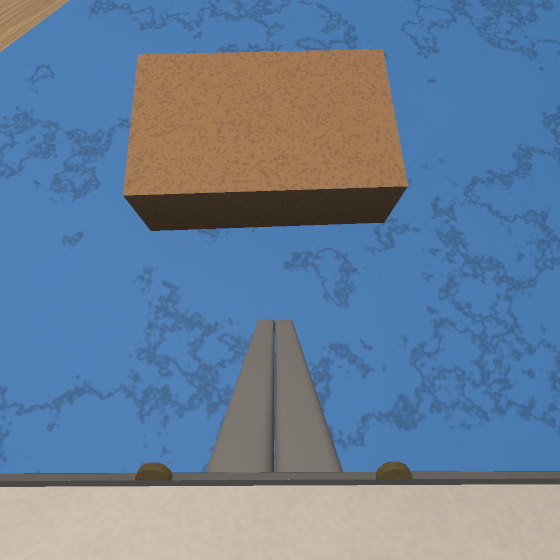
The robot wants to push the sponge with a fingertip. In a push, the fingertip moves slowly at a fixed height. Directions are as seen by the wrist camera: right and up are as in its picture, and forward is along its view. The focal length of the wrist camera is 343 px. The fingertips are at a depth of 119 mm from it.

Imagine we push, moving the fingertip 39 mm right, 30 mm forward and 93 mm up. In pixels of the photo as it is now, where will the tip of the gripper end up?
(365, 113)

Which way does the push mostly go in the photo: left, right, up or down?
up

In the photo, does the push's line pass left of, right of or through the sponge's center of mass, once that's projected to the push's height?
Right of it

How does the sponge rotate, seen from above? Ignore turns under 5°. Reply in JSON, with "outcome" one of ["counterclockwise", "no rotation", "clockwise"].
{"outcome": "counterclockwise"}

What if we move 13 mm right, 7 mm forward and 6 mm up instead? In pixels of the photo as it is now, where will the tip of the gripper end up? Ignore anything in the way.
(311, 316)
